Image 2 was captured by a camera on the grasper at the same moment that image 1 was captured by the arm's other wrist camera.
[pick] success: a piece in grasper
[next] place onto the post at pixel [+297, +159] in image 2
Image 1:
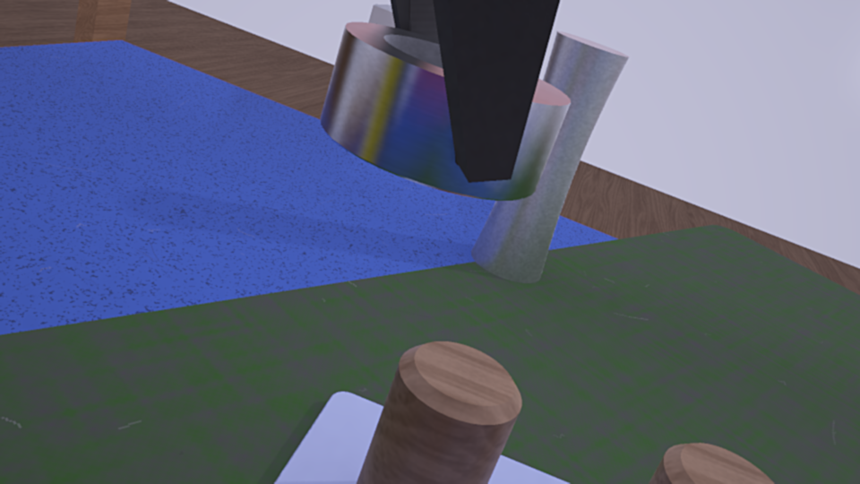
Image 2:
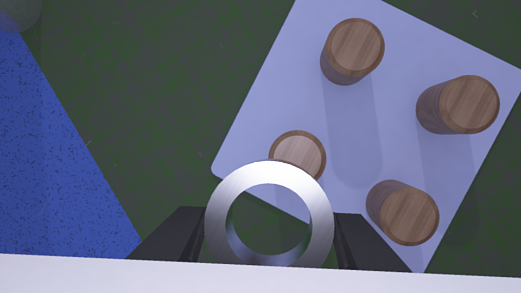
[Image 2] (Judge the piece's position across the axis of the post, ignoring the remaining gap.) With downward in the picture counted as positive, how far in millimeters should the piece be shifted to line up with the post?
-14.8 mm
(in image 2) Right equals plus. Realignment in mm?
8.3 mm
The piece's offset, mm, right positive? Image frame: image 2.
-8.3 mm
